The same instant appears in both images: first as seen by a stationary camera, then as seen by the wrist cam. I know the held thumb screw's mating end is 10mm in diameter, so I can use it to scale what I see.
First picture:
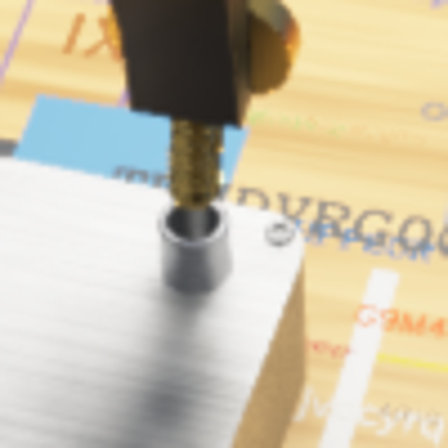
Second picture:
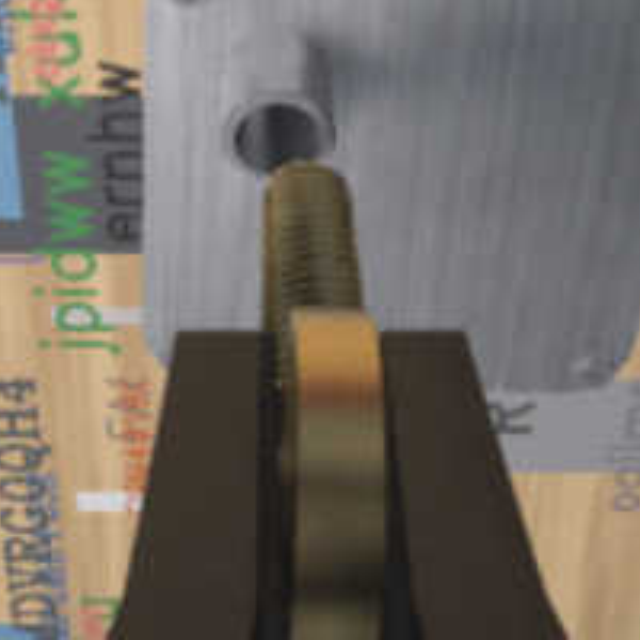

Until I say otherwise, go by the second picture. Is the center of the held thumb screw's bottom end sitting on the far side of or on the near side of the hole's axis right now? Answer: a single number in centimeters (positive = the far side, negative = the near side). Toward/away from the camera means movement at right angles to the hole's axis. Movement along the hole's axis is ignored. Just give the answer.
-0.12
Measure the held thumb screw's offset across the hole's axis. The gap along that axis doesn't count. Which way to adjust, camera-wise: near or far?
Far.
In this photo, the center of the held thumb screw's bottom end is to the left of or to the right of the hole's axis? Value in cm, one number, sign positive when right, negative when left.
0.31
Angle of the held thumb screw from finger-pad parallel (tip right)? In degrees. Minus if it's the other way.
0
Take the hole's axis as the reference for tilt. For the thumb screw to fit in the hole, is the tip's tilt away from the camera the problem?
Yes
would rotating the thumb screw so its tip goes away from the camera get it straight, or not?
no
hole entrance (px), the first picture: x=193, y=220
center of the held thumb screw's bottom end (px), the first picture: x=193, y=190
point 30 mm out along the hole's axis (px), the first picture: x=186, y=110
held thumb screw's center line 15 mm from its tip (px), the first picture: x=196, y=137
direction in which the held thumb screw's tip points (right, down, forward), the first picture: [-0.04, 0.66, 0.75]
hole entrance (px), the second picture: x=278, y=140
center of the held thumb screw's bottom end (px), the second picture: x=307, y=198
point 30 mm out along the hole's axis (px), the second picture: x=281, y=334
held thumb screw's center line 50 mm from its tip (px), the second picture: x=329, y=616
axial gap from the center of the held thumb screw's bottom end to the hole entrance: 1.19 cm
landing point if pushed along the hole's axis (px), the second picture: x=303, y=131
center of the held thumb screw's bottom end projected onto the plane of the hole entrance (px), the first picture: x=196, y=233
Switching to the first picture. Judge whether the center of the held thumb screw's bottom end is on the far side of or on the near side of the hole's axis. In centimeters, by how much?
near side, 0.33 cm
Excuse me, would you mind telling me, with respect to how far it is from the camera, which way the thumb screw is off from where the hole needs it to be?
Too near the camera
